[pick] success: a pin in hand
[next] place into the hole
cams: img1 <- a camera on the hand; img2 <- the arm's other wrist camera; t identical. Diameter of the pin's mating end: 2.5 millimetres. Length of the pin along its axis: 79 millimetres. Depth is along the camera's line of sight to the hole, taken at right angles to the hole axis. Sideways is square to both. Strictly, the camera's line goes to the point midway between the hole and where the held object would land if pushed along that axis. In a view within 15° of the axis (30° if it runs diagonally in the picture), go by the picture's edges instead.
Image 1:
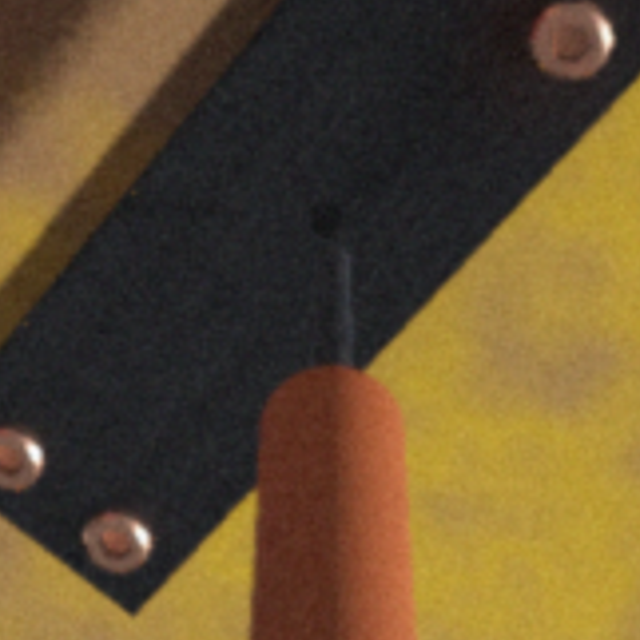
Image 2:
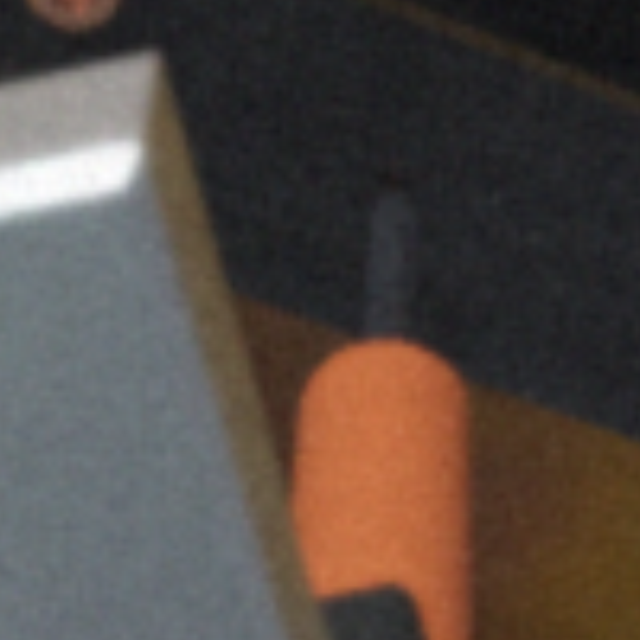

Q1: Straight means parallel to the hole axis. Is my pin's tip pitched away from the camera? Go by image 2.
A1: Yes.
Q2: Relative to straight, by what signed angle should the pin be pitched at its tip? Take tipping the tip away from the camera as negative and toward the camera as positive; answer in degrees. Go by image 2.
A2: +10.0°
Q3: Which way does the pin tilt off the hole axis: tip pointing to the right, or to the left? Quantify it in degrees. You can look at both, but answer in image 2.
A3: right, 1.1°
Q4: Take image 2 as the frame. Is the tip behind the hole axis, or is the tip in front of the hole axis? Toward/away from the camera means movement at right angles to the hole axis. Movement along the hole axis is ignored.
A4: in front
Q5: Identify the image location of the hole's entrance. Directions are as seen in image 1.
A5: [325, 219]
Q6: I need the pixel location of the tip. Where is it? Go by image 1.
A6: [332, 241]
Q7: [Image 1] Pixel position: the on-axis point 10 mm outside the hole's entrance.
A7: [299, 272]
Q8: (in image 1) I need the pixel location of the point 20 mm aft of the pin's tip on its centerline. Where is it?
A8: [332, 366]
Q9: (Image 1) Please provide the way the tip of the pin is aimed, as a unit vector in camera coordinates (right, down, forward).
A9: [0.02, -0.52, 0.85]
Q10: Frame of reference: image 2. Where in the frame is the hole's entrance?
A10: [397, 173]
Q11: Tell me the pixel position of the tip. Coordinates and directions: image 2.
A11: [394, 193]
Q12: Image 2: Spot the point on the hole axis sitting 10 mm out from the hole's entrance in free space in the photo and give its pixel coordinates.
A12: [398, 270]
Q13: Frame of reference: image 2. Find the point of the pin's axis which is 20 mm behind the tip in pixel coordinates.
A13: [388, 344]
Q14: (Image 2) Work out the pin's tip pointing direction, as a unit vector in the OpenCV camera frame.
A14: [-0.04, -0.43, 0.90]
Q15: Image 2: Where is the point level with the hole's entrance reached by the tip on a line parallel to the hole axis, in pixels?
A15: [393, 156]
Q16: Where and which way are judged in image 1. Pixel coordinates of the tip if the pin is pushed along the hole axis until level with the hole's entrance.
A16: [341, 221]
